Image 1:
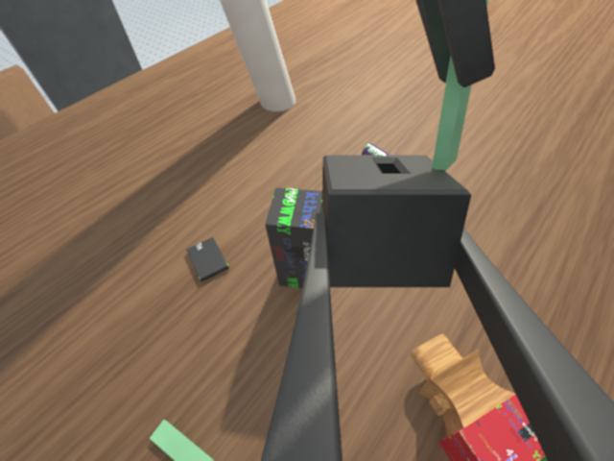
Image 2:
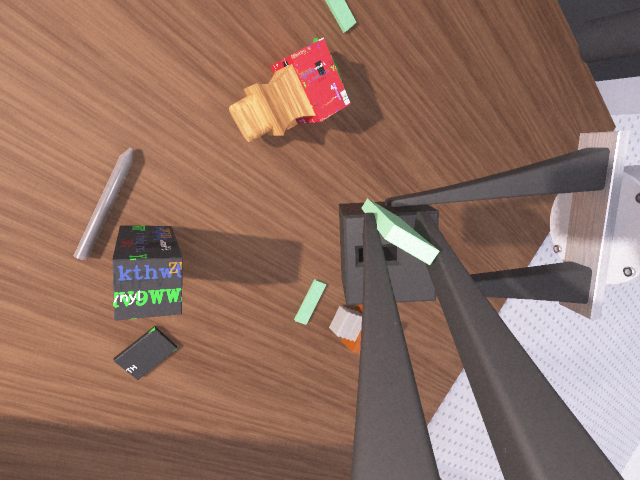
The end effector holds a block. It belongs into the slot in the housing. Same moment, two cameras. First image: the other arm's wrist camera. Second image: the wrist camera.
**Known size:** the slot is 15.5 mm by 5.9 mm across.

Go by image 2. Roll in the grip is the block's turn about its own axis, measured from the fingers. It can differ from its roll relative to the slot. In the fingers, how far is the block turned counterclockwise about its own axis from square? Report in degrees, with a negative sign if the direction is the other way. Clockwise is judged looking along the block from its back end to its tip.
-31
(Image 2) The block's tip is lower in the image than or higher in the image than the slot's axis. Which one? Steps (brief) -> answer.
Tip at [379, 212], slot at [378, 255]
Gap along the axis ≈ 0.2 mm
Pushed straight in, it lands at [379, 212]
Its miss has a component of 43.5 px up in the image
Scale that way ≈ 2.46 px/mm
Offset = 43.5 / 2.46 = 17.7 mm
So: Higher
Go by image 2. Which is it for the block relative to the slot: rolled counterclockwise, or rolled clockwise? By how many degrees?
Clockwise, 33°
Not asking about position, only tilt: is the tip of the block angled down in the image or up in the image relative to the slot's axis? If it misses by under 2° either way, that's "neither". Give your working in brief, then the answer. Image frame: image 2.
Tip at [379, 212]
30 mm back along its center line: [396, 229]
If it were straight, that would be at [396, 229]
The difference has a component of 0.2 px down in the image
At about 3.18 px/mm, that's 0.2 / 3.18 = 0.1 mm
Its back end leans asin(0.1 / 30) = 0° that way
So: neither
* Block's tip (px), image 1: [444, 164]
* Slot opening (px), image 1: [389, 164]
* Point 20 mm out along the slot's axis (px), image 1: [397, 100]
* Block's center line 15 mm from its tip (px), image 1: [453, 116]
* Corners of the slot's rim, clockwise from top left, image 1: [376, 158], [393, 158], [404, 172], [385, 172]
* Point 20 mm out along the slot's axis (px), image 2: [388, 272]
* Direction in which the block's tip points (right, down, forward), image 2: [-0.01, -0.25, 0.97]
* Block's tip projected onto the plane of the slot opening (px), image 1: [444, 165]
